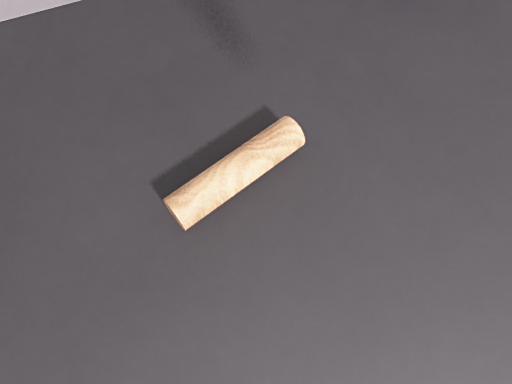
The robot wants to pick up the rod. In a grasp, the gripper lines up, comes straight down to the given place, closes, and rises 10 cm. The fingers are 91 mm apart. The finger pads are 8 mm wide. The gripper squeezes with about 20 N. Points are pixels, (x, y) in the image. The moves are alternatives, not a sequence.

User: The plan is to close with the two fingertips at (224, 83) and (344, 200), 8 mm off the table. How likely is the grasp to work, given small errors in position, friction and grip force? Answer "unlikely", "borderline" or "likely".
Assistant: likely

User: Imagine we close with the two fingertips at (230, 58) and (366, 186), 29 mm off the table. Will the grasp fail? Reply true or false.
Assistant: true

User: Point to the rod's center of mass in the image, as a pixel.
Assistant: (236, 170)

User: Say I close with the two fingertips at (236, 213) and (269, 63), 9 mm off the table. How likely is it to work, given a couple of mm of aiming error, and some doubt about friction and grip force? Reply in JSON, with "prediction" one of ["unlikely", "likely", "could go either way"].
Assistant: {"prediction": "could go either way"}

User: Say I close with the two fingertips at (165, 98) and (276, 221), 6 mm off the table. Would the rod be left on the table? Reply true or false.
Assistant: false

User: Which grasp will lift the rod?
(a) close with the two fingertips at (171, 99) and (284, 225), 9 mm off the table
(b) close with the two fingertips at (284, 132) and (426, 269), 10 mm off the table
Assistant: (a)
